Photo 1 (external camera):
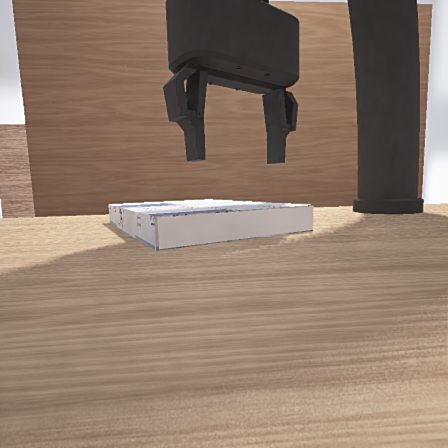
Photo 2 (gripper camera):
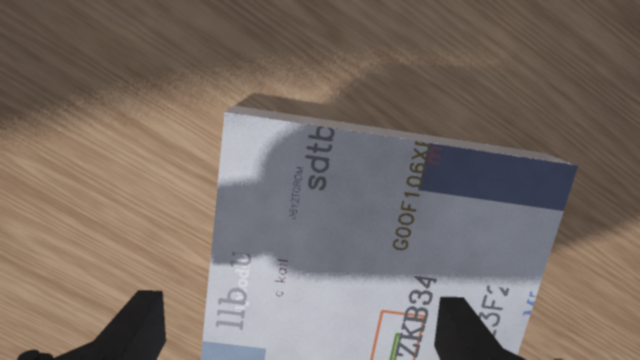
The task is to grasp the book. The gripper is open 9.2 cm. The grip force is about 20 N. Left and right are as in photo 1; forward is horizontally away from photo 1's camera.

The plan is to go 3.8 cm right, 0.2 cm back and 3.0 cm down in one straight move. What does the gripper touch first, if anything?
Nothing
